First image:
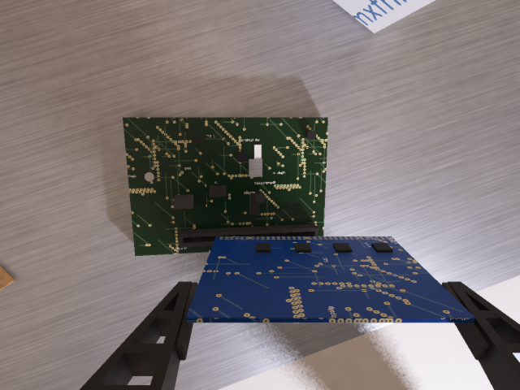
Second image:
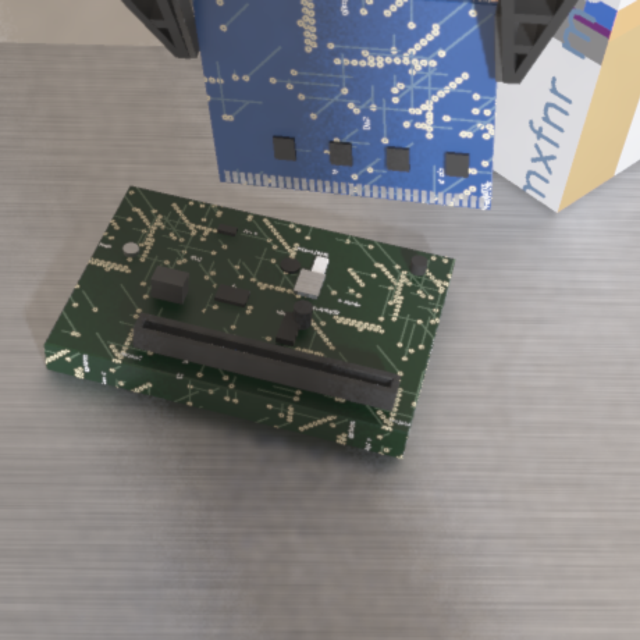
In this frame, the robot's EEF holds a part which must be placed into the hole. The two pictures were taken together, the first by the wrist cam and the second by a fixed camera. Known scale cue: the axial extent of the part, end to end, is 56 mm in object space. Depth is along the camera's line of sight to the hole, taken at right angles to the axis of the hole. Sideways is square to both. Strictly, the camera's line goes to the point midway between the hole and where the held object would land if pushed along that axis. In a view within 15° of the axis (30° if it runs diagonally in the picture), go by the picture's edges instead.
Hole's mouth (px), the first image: (250, 237)
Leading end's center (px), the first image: (303, 238)
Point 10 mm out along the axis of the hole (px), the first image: (253, 243)
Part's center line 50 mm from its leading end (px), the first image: (326, 307)
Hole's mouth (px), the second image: (265, 352)
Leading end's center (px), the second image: (351, 193)
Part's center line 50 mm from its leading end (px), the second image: (342, 15)
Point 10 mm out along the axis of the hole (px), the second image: (267, 326)
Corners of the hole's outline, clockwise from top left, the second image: (145, 319), (391, 378), (389, 386), (142, 326)
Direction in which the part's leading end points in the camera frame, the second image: [0.11, 0.64, 0.76]
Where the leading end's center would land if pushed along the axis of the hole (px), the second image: (333, 327)
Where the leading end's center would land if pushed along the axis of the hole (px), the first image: (279, 208)
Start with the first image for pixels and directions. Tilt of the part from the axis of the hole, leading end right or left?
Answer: Right
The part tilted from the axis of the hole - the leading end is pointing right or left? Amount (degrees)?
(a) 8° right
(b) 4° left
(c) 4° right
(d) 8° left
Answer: a
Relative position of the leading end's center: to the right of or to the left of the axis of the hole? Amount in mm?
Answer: Right, 20.5 mm
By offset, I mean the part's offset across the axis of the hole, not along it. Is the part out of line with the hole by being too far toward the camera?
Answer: Yes
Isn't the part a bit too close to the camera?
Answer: Yes
